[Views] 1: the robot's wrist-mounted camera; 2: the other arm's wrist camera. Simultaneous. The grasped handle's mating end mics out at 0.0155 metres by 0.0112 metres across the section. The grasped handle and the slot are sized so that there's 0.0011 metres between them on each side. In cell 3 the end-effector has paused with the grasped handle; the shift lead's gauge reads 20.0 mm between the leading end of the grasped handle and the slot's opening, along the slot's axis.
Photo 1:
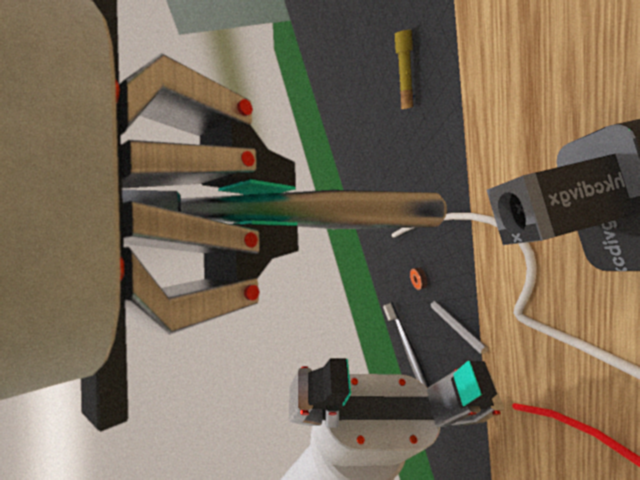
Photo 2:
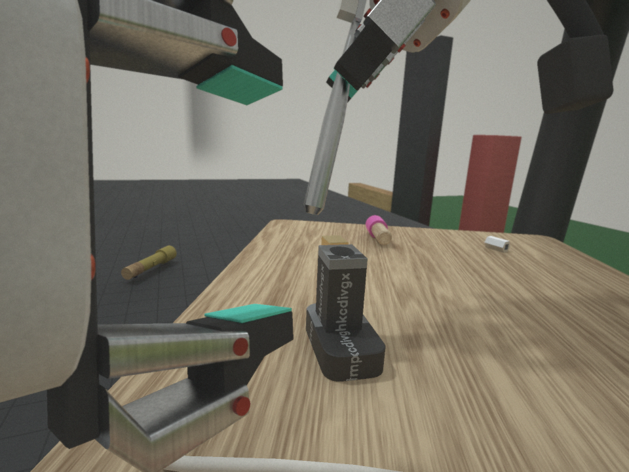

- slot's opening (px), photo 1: [511, 213]
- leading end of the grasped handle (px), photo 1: [441, 210]
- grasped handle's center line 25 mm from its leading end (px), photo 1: [394, 209]
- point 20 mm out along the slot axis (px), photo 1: [468, 224]
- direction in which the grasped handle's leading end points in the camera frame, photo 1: [0.93, -0.03, 0.37]
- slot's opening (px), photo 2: [341, 251]
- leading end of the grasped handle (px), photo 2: [311, 213]
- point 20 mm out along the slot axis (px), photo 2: [344, 217]
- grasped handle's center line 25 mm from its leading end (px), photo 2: [321, 170]
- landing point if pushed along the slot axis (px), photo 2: [310, 247]
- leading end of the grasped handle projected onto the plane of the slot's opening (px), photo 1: [479, 200]
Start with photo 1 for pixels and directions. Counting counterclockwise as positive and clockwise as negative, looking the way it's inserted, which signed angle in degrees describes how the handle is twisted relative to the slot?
-5°
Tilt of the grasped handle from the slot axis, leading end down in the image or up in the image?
down
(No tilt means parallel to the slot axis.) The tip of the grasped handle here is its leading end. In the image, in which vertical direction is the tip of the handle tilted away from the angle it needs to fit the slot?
Down
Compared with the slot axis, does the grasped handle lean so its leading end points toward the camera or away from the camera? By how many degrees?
13 deg away
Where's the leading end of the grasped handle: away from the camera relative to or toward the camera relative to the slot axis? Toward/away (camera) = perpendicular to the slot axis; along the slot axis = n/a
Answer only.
away
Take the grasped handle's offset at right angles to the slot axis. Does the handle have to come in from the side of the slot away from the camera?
Yes
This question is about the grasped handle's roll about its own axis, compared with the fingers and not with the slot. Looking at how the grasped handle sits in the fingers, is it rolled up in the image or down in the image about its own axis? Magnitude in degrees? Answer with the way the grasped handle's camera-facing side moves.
0 deg
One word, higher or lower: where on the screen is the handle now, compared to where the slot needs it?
higher
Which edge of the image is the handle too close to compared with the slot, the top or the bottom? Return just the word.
top
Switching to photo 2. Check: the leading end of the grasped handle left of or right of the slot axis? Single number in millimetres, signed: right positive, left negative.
-18.2
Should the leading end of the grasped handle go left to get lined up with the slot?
no
